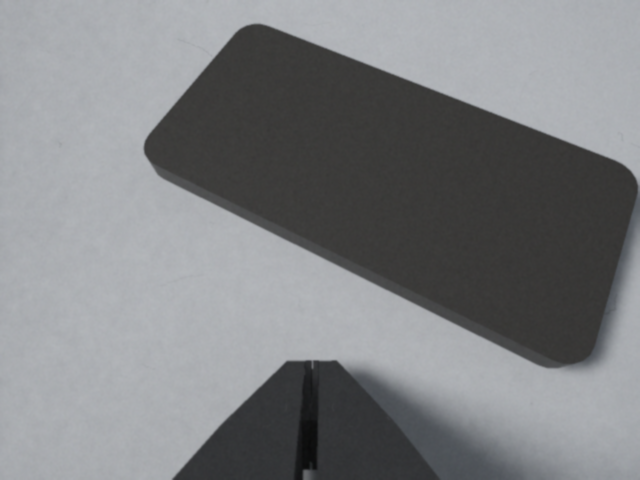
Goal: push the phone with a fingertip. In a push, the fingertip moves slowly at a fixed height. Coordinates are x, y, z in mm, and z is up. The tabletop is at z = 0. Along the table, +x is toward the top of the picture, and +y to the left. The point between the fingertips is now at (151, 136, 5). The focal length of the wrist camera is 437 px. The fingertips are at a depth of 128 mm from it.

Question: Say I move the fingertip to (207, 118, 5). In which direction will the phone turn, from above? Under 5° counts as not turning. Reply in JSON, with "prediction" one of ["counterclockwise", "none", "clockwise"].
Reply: {"prediction": "none"}
